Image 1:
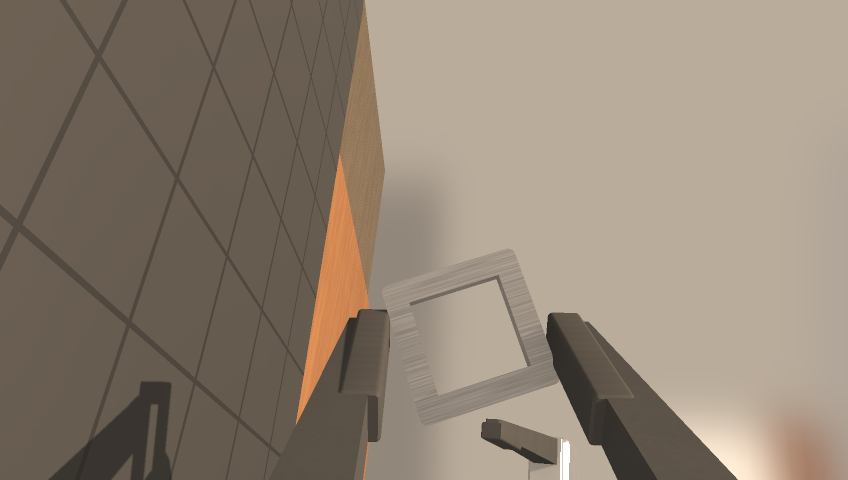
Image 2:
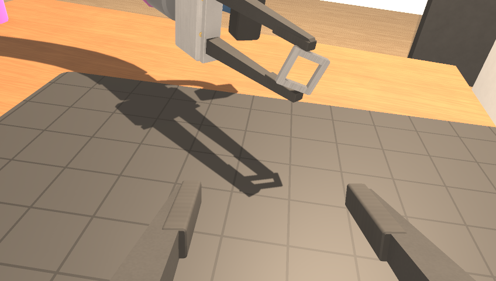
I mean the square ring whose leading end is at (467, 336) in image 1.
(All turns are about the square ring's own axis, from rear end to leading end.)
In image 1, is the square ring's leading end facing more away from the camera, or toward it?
away
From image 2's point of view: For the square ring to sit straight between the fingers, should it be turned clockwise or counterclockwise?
counterclockwise
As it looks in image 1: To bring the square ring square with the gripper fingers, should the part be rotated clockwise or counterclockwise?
clockwise
